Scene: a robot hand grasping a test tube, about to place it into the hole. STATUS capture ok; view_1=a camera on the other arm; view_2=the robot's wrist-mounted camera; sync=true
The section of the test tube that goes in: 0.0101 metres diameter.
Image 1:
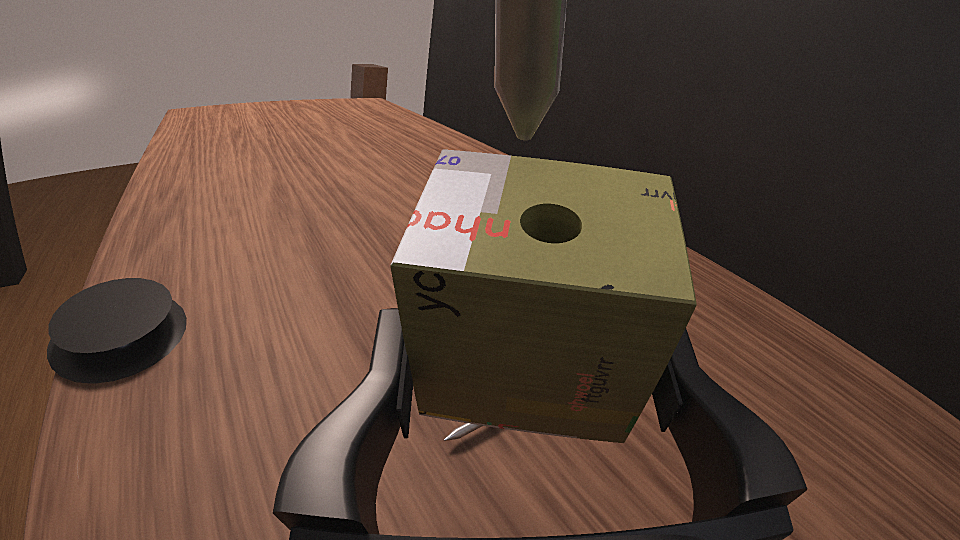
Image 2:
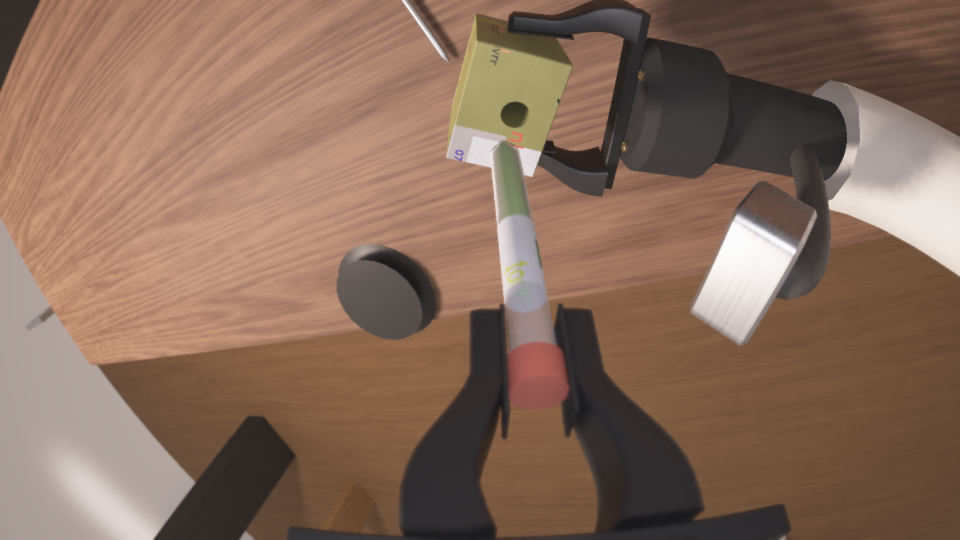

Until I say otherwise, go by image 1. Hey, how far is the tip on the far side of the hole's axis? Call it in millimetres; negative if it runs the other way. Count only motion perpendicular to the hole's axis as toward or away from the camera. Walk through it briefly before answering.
Image 1: tip at (524, 136), hole at (551, 222)
Image 2: tip at (503, 143), hole at (515, 114)
Let g be the gap along the axis, d the offset away from image 1's camera, and s the offset to the right in image 1
s ≈ -5.9 mm
In image 1 it looks 13.6 mm out along the axis: 0.78 g + 0.63 d + 0.03 s = 13.6
In image 2 it looks -6.0 mm across the axis (right is positive): -0.91 d + 0.41 s = -6.0
Solving: g = 14.5 mm, d = 3.9 mm
Answer: 3.9

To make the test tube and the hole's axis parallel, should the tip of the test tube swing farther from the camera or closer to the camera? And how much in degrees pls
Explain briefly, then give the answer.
If it were straight, the test tube would be seen about 61° from end-on
It's seen about 59° from end-on
Its rear end leans 61 - 59 = 2° closer to the camera, so its tip points farther from the camera
Answer: closer, 2°
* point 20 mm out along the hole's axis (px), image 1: (563, 121)
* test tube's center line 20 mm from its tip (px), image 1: (530, 21)
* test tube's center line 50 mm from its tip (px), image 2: (515, 226)
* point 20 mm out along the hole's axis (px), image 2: (519, 137)
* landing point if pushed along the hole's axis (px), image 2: (501, 126)
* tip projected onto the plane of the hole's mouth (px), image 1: (519, 205)
